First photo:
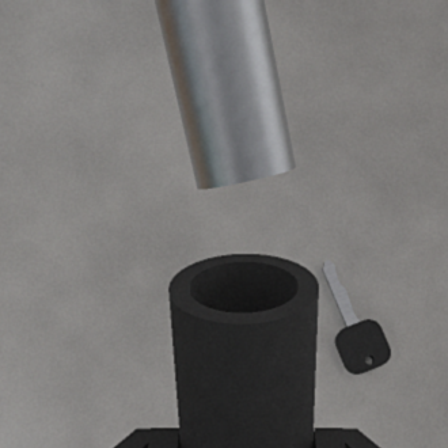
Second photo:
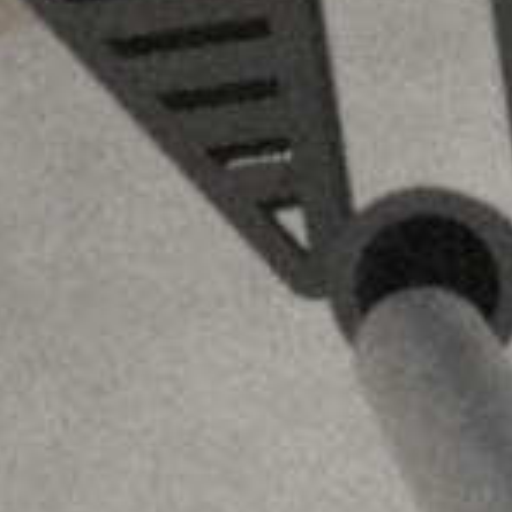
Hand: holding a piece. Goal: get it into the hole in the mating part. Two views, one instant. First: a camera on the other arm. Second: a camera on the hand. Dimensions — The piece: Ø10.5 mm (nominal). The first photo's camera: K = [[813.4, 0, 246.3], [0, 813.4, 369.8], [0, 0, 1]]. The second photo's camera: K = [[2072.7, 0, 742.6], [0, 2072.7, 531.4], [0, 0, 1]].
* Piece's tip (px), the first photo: (246, 177)
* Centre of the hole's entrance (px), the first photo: (243, 286)
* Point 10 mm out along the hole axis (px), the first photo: (241, 195)
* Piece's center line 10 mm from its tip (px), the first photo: (225, 77)
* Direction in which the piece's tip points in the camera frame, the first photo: [0.21, 0.93, 0.29]
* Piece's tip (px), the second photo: (423, 355)
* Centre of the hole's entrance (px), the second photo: (427, 286)
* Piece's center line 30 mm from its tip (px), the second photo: (503, 496)
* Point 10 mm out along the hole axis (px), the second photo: (418, 289)
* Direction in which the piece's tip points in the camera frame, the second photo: [-0.30, -0.37, 0.88]
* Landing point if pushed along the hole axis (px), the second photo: (432, 348)
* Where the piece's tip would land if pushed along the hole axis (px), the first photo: (247, 265)
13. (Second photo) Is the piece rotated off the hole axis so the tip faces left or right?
Left
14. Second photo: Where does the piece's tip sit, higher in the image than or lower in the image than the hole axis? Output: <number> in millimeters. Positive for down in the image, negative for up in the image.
+5
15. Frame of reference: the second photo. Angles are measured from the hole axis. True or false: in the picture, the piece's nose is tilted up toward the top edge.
True
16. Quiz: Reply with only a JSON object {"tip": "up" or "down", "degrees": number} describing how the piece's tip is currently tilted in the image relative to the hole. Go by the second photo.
{"tip": "up", "degrees": 14}
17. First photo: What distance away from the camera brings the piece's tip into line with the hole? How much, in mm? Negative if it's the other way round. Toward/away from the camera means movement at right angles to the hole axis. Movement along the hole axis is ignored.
-5
